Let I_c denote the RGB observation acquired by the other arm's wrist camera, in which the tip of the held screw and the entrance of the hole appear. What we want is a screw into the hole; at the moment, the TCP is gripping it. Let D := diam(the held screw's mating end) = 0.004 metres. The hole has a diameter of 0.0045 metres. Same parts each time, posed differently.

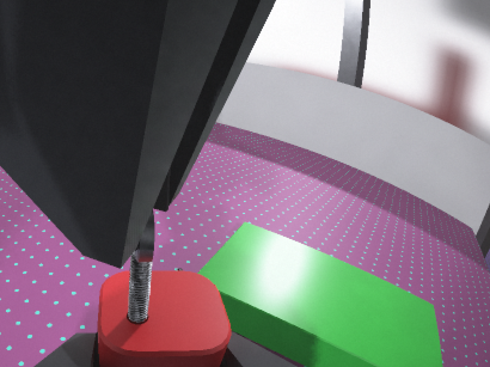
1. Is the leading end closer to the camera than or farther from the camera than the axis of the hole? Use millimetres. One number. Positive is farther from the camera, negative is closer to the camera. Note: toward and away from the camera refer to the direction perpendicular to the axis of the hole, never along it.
0.0

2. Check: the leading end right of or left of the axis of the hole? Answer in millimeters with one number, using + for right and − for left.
0.0

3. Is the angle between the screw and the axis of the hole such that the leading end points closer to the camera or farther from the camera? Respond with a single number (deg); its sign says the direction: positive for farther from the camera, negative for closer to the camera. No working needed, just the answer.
0
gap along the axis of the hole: 0.2 mm

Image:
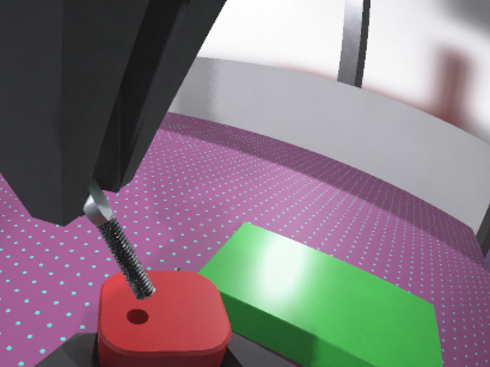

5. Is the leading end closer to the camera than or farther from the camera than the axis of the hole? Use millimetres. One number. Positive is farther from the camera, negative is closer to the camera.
-0.7

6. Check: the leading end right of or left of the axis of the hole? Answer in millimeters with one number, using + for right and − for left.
1.3

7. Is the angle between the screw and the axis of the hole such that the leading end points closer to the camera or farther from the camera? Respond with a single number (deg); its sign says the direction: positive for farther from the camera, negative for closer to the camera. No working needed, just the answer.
-16
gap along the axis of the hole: 6.6 mm

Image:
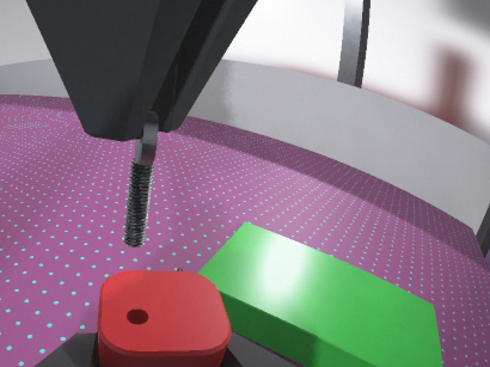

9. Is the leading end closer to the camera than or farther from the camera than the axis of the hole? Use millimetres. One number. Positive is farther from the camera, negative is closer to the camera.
5.0

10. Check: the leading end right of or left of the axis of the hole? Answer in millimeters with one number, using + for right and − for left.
-1.5

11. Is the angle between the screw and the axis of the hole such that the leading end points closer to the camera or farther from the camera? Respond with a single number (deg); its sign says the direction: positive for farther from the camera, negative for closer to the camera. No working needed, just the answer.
-4
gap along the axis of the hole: 14.1 mm

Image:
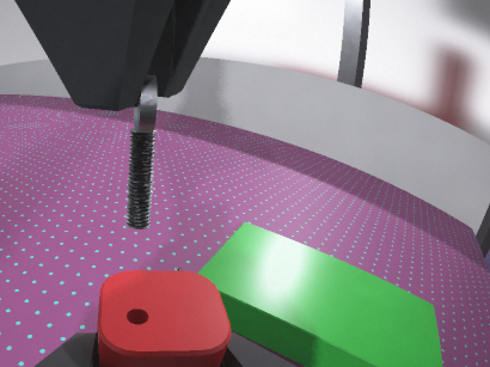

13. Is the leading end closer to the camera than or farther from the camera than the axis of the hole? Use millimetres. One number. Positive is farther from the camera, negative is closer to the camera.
0.9

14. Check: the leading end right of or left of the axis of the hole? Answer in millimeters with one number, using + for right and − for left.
-0.8

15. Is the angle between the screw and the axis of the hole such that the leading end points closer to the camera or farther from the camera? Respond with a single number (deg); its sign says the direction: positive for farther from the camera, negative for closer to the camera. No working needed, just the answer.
-5
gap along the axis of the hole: 20.1 mm

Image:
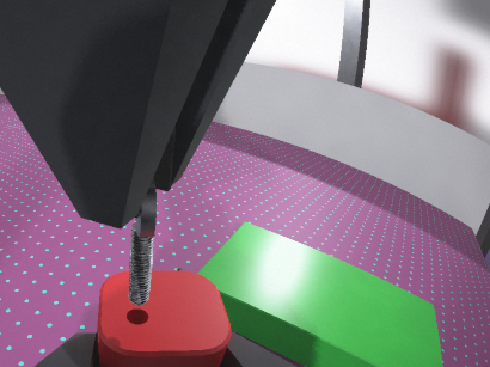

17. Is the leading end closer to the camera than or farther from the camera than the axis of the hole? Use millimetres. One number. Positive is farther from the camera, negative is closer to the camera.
0.0

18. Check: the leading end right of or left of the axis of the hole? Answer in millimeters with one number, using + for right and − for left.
0.0

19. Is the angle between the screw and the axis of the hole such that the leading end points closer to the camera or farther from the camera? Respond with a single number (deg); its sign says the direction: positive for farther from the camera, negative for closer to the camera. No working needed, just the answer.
0
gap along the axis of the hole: 4.8 mm

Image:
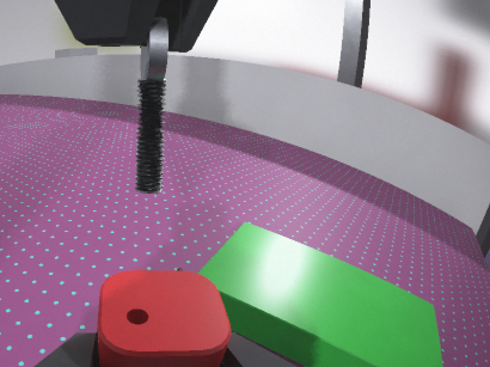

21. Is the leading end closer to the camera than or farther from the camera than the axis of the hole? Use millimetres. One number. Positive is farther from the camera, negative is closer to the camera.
-3.3

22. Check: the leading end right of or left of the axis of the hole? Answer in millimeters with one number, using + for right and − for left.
0.5

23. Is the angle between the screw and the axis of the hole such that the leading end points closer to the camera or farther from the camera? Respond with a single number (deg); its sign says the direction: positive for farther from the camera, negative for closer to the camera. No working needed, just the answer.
-9
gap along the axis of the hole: 28.1 mm

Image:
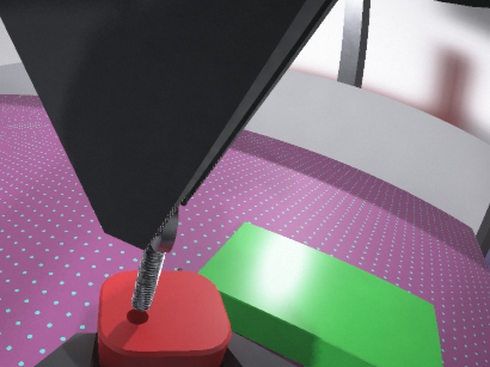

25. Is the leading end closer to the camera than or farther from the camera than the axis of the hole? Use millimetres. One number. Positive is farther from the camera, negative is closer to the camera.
0.9

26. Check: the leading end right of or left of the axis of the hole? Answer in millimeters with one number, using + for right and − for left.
0.5

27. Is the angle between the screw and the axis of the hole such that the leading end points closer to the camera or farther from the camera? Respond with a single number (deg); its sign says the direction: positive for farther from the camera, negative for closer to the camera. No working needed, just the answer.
2
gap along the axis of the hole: 2.4 mm

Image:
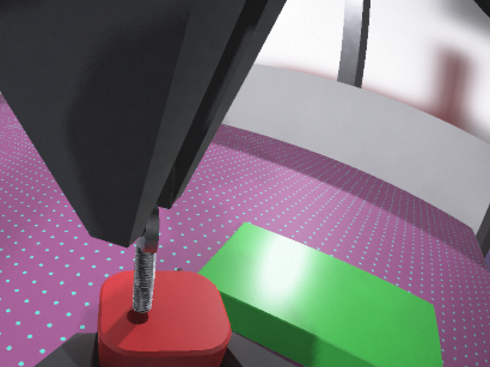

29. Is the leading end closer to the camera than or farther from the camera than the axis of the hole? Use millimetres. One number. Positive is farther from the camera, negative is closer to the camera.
2.7

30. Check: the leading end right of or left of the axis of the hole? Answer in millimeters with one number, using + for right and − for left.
0.7

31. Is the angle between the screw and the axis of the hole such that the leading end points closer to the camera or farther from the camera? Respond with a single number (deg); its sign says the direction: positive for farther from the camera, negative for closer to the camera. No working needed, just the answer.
0
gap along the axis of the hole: 0.2 mm
